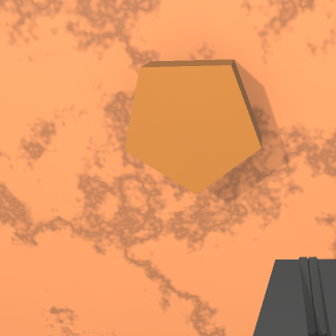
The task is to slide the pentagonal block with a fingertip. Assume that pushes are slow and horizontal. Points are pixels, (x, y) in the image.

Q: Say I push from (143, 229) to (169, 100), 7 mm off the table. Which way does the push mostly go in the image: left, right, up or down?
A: up

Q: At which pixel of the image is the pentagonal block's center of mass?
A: (193, 122)

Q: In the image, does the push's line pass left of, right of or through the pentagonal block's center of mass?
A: Left of it

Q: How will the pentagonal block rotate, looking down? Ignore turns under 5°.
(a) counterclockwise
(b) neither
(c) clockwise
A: c
